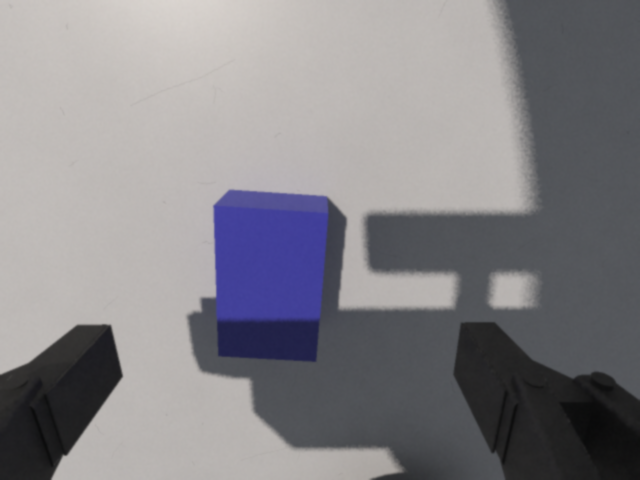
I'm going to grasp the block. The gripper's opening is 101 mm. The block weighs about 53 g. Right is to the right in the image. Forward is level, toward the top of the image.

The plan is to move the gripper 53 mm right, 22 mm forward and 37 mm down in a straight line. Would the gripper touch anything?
Yes.
